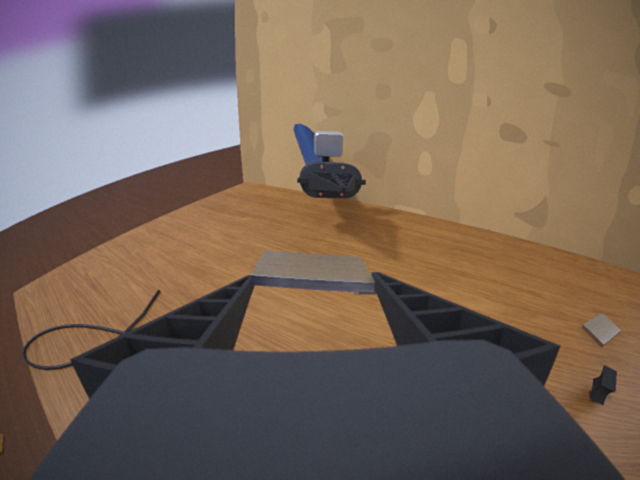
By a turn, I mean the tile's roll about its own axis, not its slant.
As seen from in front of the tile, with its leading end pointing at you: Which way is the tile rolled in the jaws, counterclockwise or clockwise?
Counterclockwise

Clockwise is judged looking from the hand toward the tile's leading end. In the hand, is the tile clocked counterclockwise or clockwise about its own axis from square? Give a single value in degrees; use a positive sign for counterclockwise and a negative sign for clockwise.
-5

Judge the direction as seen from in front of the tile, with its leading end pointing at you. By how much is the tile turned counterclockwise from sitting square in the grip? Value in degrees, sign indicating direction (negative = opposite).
5

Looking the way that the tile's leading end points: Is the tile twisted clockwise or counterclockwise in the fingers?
Clockwise

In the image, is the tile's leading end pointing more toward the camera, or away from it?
Away
